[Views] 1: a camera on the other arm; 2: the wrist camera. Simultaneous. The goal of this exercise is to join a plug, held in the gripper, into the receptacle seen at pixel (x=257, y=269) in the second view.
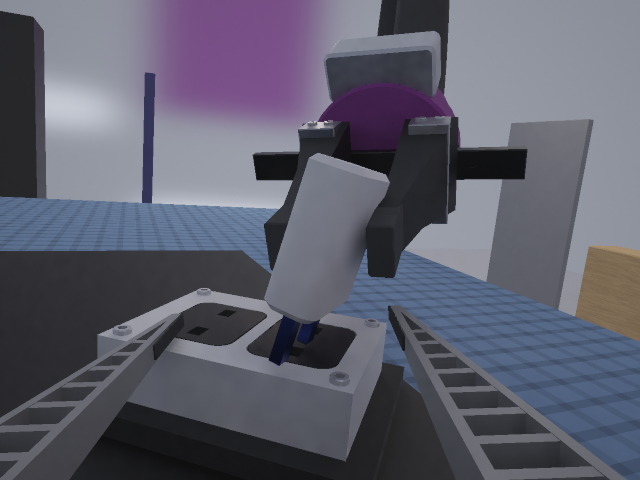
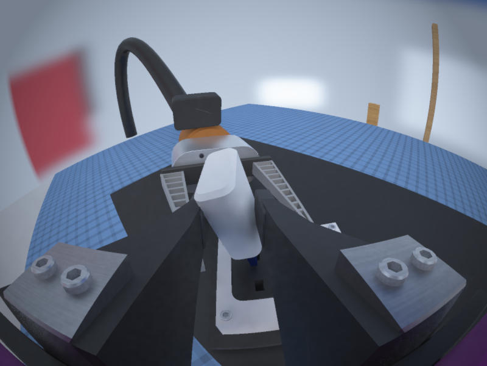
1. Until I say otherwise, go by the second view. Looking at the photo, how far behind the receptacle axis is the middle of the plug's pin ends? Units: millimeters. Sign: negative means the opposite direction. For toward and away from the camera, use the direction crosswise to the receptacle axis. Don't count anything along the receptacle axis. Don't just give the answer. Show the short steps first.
The second view: tip at (253, 247), receptacle at (257, 269)
The first view: tip at (292, 350), receptacle at (305, 340)
Let g be the gap along the axis, d the offset away from the second view's camera, and s the offset to the right in the second view
s ≈ -1.4 mm
In the second view it looks 14.7 mm out along the axis: 0.53 g + 0.85 d + 0.01 s = 14.7
In the first view it looks -3.5 mm out along the axis: 0.92 g - 0.36 d + 0.13 s = -3.5
Solving: g = 2.5 mm, d = 15.7 mm
So: 15.7
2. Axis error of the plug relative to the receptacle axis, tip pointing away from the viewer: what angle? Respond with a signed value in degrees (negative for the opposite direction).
3
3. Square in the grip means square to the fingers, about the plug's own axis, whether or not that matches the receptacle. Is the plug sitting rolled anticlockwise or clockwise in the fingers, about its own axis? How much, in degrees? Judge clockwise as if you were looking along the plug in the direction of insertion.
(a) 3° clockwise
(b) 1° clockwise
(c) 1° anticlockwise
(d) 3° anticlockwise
a
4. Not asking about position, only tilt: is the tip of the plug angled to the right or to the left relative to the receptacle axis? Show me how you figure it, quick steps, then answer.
Tip at (253, 247)
50 mm back along its center line: (226, 190)
If it were straight, that would be at (248, 183)
The difference has a component of 22.6 px to the left
At about 2.04 px/mm, that's 22.6 / 2.04 = 11.1 mm
Its back end leans asin(11.1 / 50) = 13° that way, so its tip points to the right
So: right
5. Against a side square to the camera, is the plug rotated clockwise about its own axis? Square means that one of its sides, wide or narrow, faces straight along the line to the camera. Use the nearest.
yes
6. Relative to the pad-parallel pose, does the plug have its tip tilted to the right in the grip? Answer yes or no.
yes
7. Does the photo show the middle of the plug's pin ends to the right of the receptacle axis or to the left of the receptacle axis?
left
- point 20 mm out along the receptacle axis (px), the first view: (309, 287)
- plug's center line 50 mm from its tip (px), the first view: (340, 207)
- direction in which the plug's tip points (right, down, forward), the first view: [-0.31, 0.93, 0.19]
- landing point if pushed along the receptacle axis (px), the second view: (254, 250)
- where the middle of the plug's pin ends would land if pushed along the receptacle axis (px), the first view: (291, 357)
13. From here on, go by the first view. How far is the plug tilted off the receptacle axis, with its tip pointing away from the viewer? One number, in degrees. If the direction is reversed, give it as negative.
1
